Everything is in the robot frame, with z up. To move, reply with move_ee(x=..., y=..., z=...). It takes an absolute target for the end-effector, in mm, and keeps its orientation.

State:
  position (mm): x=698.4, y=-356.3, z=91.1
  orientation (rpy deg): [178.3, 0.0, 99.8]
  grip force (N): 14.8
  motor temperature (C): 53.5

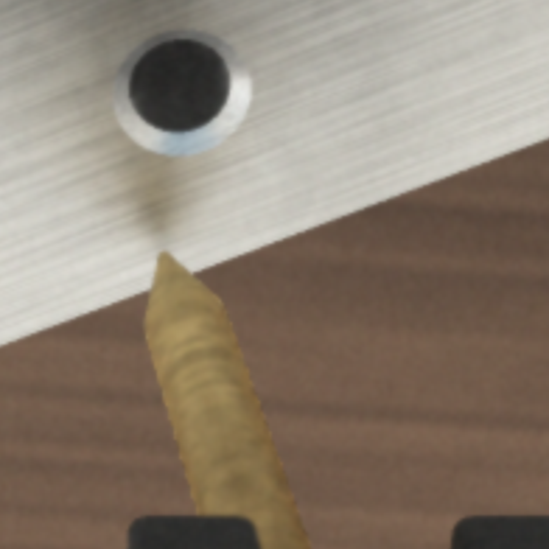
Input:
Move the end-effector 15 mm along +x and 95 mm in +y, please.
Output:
move_ee(x=713.4, y=-261.3, z=91.1)
